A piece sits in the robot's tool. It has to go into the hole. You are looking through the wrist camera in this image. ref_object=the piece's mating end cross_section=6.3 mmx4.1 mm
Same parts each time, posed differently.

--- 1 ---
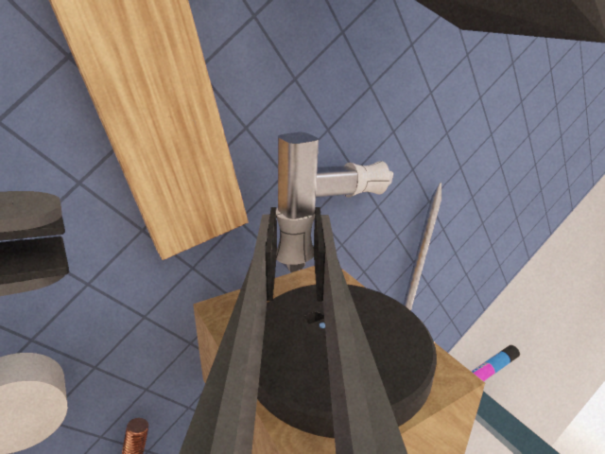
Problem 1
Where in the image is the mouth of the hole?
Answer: [313, 316]

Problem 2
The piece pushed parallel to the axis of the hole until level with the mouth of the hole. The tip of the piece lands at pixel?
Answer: [294, 297]

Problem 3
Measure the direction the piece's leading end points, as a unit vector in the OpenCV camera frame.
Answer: [-0.03, 0.88, 0.48]

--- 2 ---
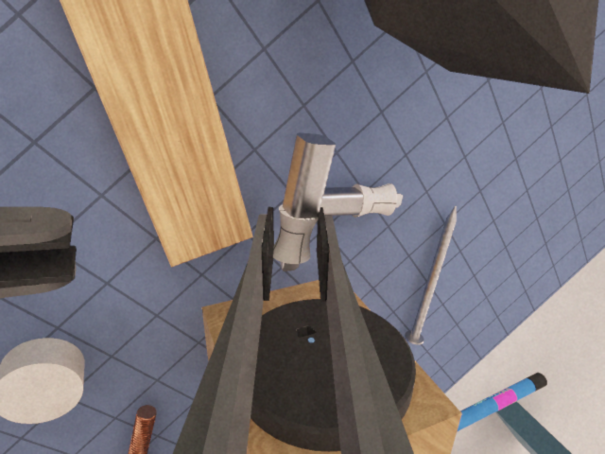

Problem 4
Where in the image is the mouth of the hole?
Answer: [305, 331]

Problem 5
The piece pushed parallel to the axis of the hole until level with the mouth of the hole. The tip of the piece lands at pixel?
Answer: [287, 319]

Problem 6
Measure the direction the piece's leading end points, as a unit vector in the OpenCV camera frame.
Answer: [-0.20, 0.87, 0.45]

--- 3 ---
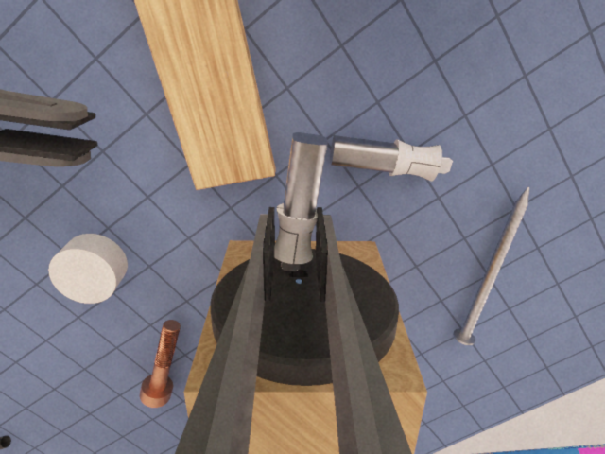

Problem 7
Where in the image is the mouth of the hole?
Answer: [298, 273]

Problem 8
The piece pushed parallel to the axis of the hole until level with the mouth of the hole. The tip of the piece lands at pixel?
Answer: [289, 273]

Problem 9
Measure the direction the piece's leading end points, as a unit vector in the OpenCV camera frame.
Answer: [-0.14, 0.87, 0.48]

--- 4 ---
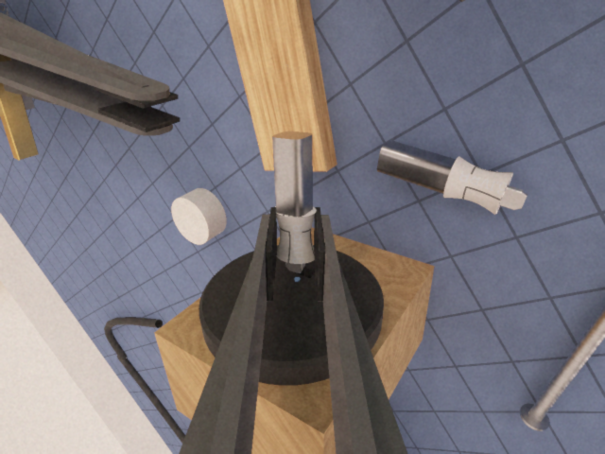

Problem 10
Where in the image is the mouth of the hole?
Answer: [305, 271]

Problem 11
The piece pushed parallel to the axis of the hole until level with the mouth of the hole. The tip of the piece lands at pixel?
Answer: [296, 276]

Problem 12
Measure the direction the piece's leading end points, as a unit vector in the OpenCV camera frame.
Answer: [0.02, 0.91, 0.42]

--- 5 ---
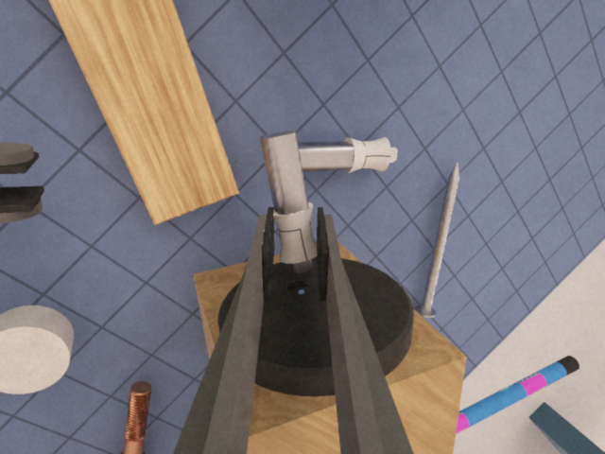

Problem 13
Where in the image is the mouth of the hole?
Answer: [295, 284]

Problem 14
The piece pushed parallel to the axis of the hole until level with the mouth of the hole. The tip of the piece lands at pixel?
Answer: [303, 278]

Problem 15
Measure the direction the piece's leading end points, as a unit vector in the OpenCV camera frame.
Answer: [0.17, 0.93, 0.34]

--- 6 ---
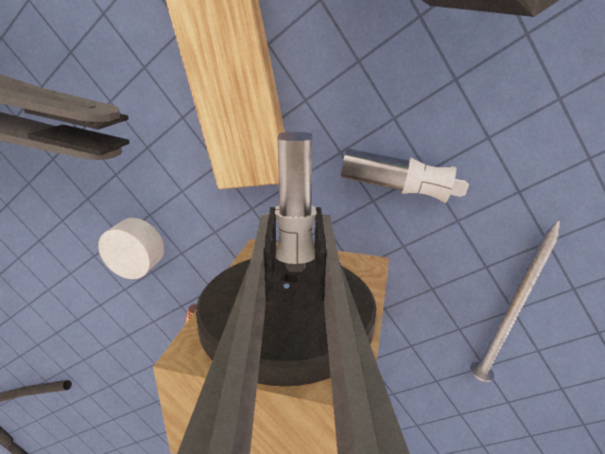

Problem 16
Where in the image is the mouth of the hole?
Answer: [290, 278]

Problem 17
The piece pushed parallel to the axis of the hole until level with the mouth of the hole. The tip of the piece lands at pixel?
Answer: [295, 286]

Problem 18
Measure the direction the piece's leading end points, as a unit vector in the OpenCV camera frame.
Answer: [0.00, 0.89, 0.45]

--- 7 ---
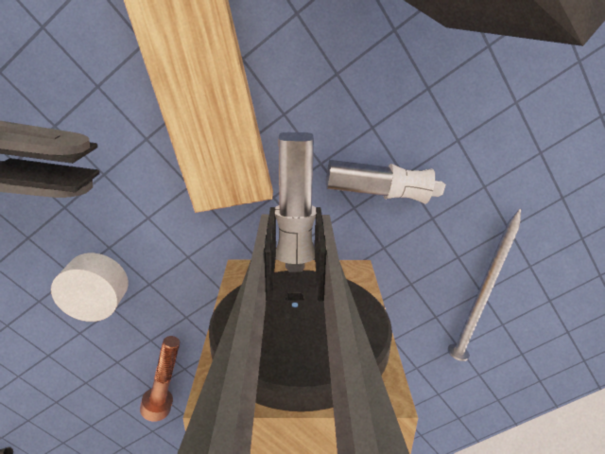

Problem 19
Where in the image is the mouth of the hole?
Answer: [294, 296]

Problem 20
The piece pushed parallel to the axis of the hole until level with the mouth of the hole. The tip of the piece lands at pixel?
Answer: [294, 296]

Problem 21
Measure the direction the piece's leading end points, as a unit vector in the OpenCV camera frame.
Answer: [-0.01, 0.89, 0.45]

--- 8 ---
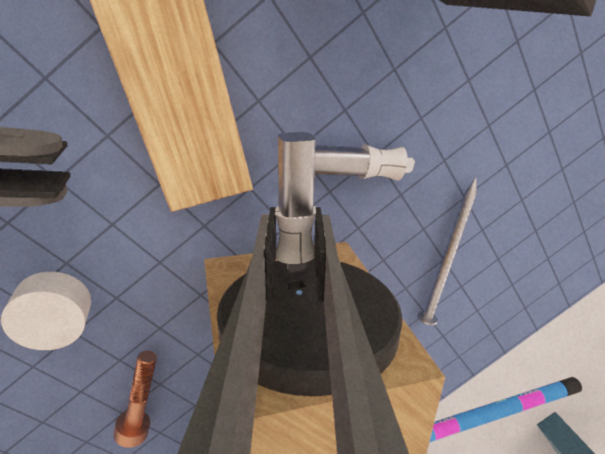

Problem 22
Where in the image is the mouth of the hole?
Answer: [295, 284]

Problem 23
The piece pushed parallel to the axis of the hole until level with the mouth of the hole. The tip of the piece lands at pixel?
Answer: [295, 284]

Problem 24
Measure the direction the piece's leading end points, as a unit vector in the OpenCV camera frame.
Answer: [-0.02, 0.89, 0.46]
